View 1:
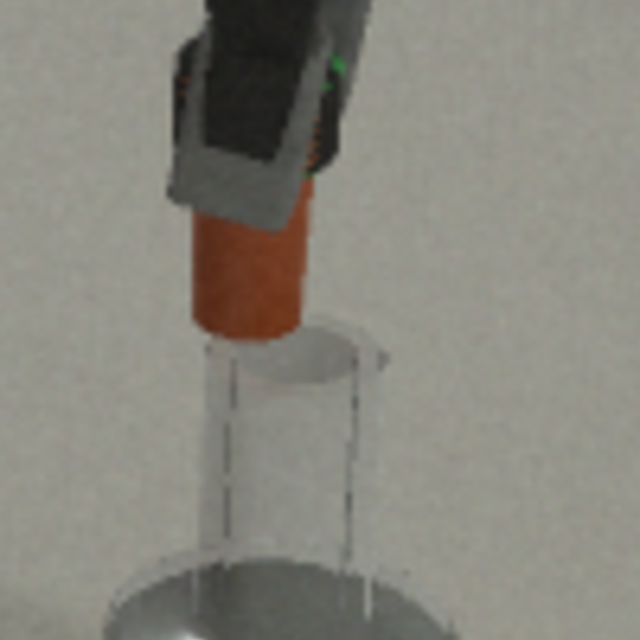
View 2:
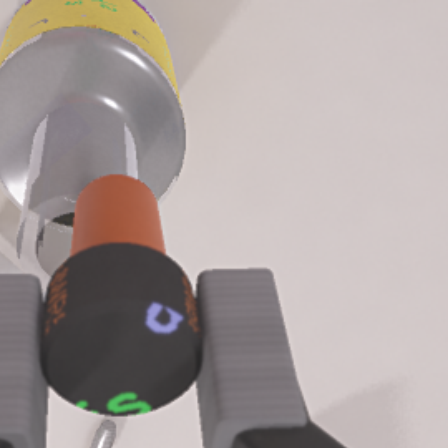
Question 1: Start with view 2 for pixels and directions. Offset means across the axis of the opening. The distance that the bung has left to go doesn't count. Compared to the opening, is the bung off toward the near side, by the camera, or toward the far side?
Toward the near side, 7.9 mm.
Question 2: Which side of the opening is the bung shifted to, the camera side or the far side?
The camera side, 7.9 mm.
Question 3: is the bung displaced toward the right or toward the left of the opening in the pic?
toward the right
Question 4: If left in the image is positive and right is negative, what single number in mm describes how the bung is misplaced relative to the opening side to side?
-5.9 mm
